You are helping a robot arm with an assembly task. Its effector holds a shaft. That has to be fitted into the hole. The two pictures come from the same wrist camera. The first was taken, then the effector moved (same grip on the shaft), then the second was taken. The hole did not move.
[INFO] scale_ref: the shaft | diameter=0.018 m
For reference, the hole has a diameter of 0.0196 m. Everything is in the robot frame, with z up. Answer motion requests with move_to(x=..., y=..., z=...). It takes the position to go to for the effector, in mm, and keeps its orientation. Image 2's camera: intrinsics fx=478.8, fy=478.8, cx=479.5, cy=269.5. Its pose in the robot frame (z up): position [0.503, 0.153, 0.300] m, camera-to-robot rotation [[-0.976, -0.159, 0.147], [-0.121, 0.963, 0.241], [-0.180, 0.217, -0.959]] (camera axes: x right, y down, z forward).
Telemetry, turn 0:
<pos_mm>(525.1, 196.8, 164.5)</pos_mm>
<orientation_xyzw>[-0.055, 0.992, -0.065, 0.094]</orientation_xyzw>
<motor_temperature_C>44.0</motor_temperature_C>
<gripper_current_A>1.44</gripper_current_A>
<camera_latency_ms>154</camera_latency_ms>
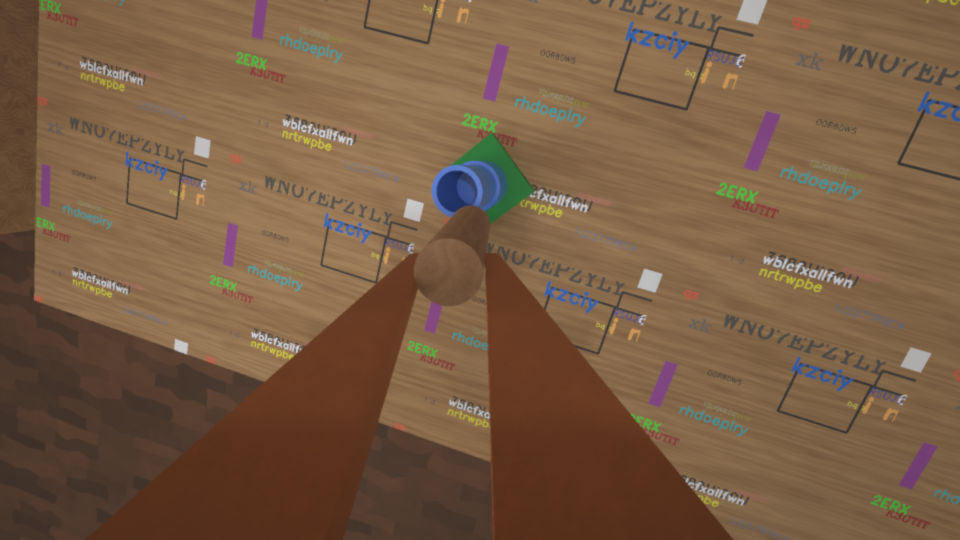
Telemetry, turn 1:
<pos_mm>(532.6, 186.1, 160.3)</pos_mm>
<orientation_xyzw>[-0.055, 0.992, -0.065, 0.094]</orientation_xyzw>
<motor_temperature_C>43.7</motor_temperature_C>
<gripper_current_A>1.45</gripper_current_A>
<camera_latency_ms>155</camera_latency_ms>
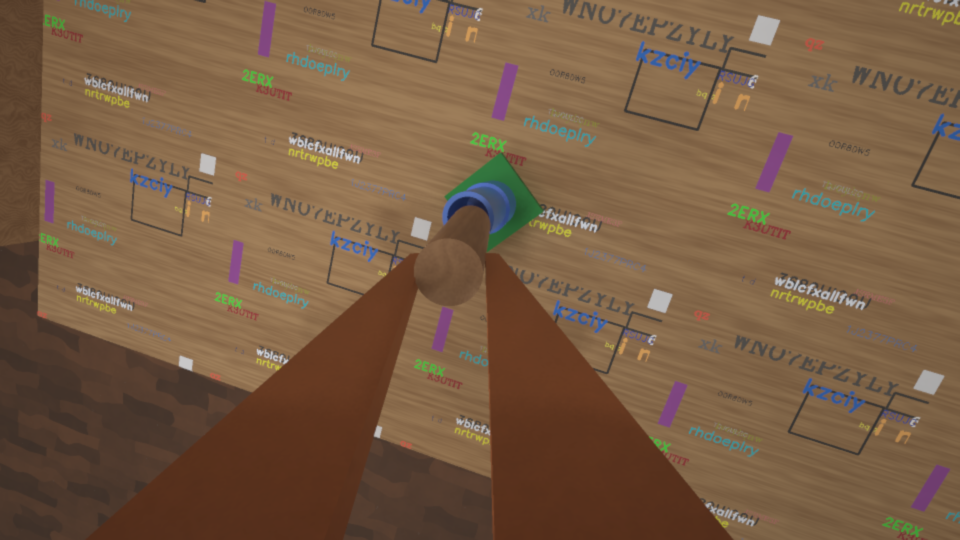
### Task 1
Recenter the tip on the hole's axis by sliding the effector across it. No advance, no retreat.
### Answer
move_to(x=534.8, y=183.4, z=160.3)

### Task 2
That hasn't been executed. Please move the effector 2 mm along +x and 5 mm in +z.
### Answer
move_to(x=534.6, y=186.1, z=165.3)
